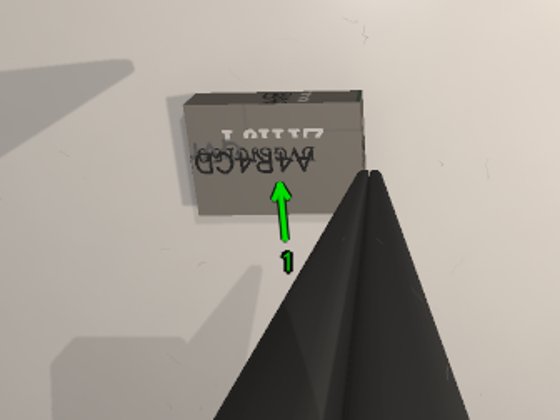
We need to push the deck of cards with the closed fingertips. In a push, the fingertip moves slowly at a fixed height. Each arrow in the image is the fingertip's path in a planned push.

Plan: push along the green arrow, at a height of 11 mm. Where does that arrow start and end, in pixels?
From [285, 238] to [279, 184]

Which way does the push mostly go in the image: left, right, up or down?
up

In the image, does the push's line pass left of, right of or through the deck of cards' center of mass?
Through it

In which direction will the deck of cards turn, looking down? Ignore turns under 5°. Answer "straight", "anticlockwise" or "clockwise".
straight
